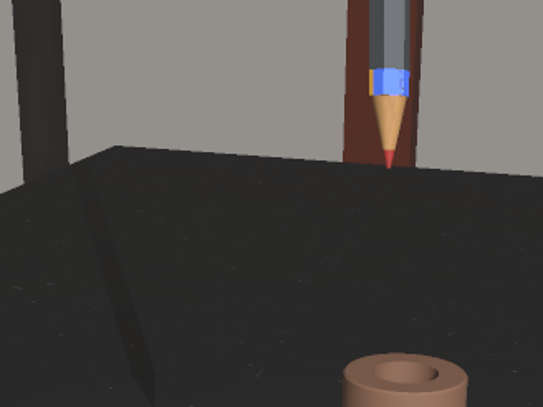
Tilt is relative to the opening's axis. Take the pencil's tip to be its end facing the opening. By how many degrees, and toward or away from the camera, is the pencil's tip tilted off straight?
11 degrees, toward the camera.

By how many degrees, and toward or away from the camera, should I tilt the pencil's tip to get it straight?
11 degrees, away from the camera.

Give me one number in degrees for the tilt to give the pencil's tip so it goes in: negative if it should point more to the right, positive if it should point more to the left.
+2°

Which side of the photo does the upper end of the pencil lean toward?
The left.

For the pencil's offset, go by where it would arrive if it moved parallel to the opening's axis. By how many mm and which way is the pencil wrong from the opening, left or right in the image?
4.7 mm left

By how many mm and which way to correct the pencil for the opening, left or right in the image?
4.7 mm right
